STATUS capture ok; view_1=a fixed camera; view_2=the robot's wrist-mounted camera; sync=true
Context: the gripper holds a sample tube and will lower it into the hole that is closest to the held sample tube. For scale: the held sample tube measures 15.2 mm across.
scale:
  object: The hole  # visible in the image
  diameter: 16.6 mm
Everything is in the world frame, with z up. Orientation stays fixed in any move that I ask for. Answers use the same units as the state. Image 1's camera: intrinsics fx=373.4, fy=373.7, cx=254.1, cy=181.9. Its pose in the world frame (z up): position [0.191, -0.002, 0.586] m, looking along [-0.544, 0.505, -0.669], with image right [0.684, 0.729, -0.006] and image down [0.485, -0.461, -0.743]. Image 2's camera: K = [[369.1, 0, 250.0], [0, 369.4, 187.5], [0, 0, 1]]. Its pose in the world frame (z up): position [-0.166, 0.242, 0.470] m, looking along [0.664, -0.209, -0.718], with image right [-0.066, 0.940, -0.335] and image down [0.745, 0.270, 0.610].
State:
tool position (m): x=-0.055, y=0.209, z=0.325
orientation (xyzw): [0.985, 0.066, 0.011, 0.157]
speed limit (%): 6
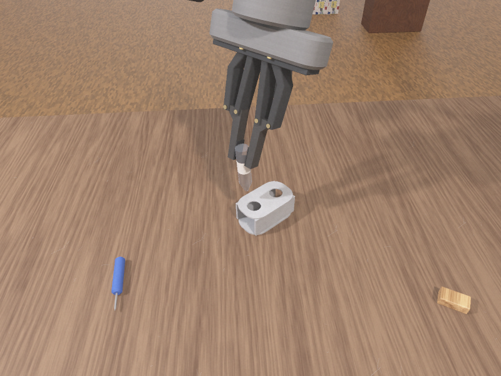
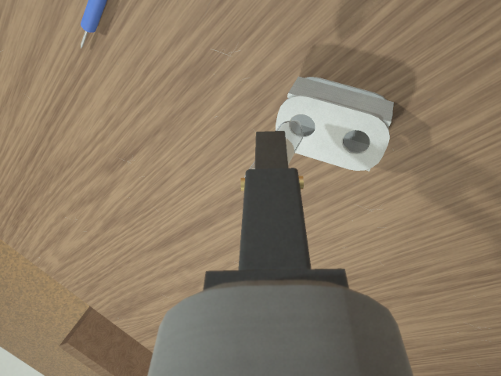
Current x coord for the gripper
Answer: -0.055
